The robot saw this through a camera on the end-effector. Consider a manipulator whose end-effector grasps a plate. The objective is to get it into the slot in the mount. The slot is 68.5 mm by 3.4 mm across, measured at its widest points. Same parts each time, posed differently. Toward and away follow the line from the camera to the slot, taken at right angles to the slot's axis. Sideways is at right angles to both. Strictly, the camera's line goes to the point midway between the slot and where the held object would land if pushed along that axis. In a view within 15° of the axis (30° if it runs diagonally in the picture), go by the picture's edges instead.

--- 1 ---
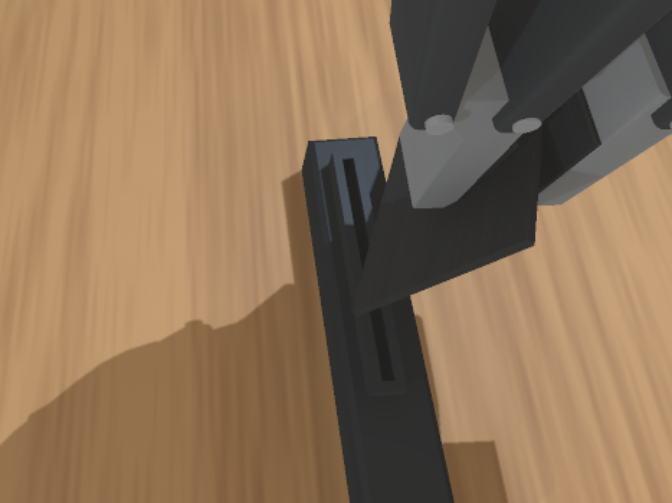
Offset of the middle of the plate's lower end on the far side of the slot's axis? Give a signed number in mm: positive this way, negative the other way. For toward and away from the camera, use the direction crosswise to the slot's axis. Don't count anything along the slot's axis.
10.7
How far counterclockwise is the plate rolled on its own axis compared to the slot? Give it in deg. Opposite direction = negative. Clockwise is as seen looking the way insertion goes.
-28
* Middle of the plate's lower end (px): (380, 216)
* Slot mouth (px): (366, 260)
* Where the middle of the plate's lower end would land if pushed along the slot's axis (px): (374, 226)

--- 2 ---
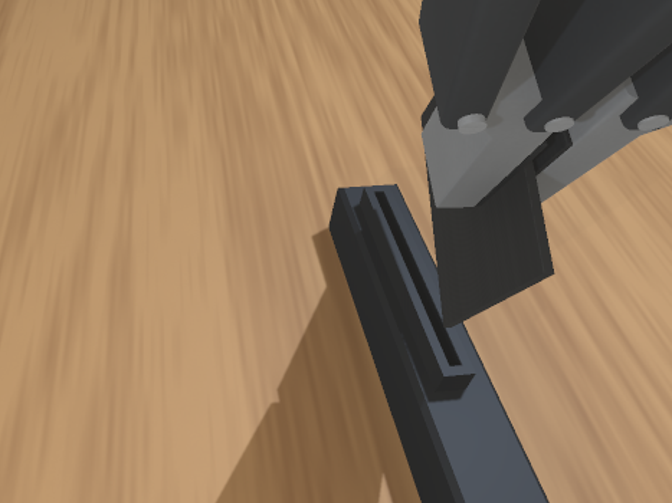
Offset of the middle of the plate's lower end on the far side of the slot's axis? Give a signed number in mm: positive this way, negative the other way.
3.9
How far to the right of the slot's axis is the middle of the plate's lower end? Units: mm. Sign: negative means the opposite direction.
0.1
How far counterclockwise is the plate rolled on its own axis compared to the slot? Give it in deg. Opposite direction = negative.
-9
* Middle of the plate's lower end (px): (434, 213)
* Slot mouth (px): (412, 267)
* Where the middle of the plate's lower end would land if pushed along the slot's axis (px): (416, 259)
